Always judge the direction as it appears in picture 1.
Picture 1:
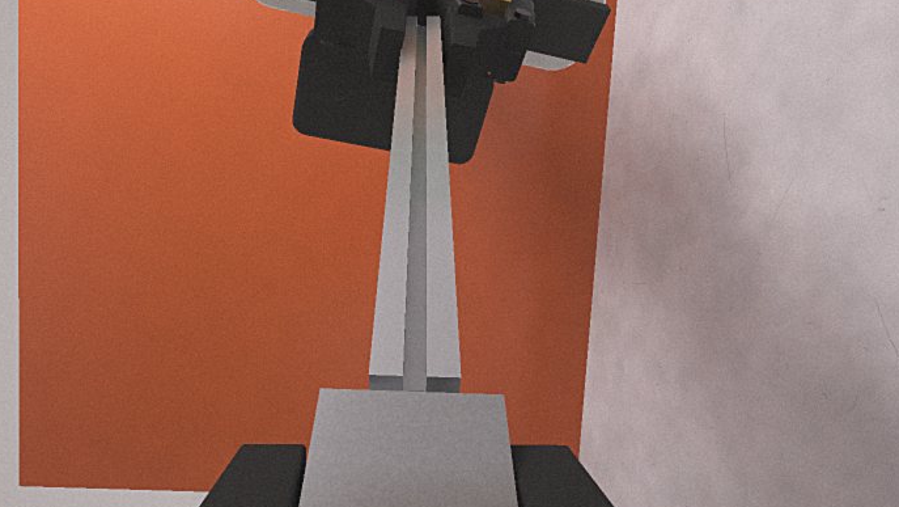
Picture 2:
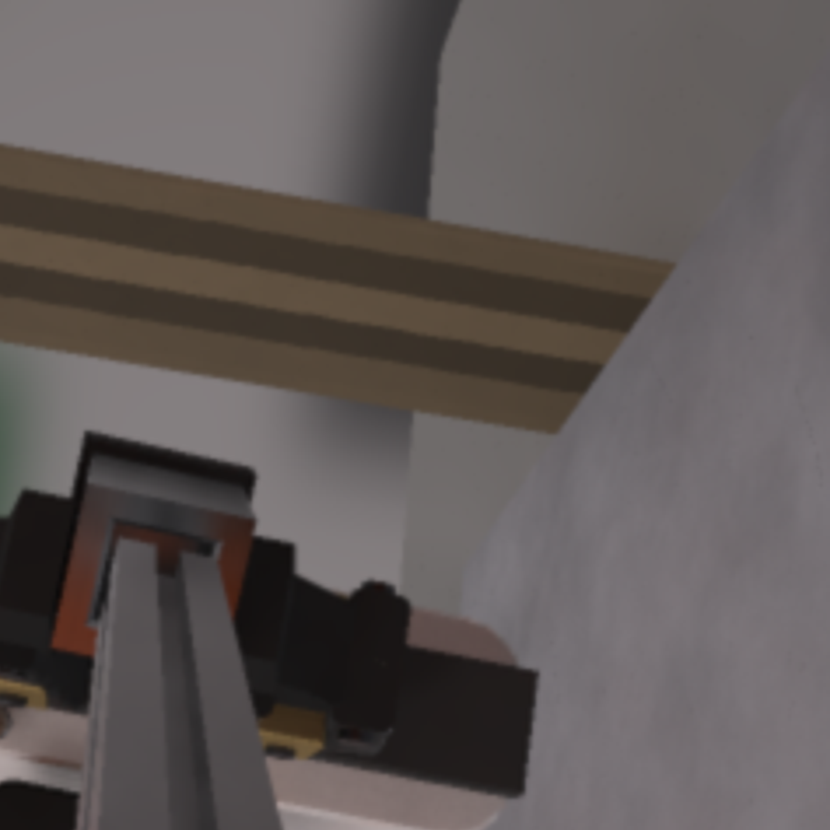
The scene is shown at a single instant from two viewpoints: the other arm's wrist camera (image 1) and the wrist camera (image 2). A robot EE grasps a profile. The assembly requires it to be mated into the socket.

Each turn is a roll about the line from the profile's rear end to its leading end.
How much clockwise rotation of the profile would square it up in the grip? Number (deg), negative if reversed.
12

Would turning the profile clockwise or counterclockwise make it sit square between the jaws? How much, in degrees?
12 deg clockwise
